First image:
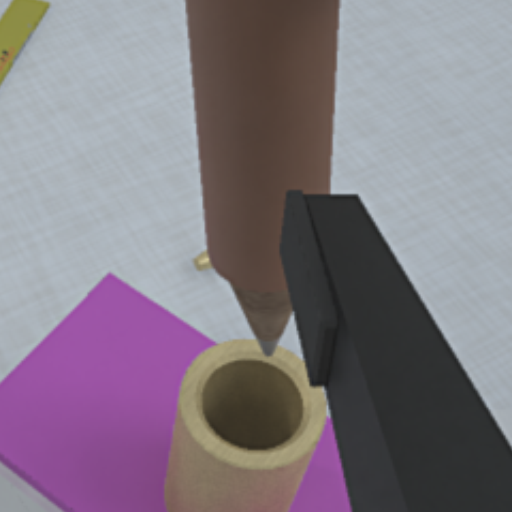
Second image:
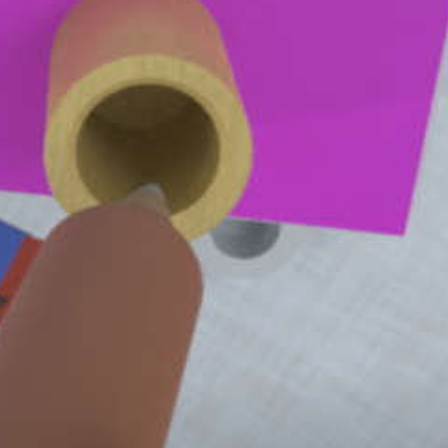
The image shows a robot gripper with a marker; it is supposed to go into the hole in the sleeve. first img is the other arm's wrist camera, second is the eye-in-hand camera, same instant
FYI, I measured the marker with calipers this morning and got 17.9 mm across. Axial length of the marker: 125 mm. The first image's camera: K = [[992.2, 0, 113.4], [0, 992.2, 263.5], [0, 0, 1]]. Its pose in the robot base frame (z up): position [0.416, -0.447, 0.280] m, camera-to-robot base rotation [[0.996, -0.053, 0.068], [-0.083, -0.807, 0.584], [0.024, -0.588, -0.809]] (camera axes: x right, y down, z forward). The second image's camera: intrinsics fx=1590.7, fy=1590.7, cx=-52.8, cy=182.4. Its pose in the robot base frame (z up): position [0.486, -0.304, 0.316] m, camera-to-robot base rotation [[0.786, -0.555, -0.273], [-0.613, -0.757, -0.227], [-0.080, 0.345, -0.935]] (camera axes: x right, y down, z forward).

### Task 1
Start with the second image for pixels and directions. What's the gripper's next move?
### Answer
Tilt the marker's rear end 9.9 deg right, pivoting on its leading end. Shift the marker 1.0 mm to the far side. Then slide it straight in.
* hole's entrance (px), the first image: [253, 400]
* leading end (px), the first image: [268, 352]
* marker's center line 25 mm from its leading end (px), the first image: [266, 256]
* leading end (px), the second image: [153, 190]
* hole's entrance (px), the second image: [147, 155]
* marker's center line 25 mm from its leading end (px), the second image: [121, 273]
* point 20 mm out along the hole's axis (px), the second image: [154, 211]
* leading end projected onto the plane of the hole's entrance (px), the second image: [148, 148]
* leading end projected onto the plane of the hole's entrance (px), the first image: [255, 396]
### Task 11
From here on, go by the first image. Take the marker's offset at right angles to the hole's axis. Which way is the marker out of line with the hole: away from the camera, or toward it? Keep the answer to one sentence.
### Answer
It is out of line away from the camera.
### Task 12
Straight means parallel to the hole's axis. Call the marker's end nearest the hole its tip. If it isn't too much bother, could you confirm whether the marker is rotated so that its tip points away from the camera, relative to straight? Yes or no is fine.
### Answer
No
